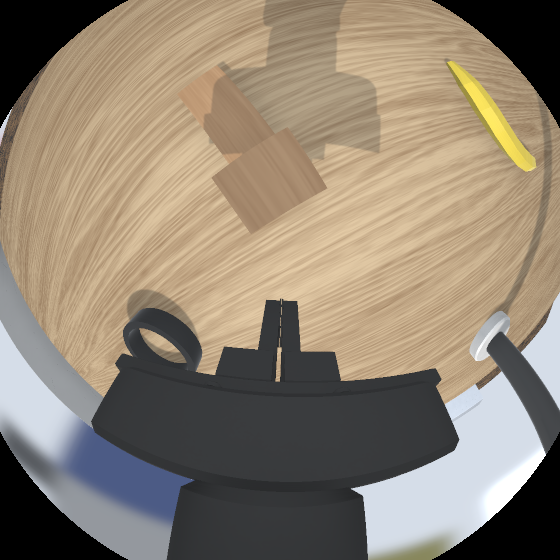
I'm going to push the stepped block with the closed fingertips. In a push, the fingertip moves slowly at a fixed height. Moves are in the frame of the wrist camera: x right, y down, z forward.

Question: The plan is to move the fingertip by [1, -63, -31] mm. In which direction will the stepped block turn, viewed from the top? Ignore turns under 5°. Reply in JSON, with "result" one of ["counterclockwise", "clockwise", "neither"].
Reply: {"result": "counterclockwise"}

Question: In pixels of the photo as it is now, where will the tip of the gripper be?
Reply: [285, 157]

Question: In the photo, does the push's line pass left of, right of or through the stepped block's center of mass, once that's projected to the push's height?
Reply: Right of it
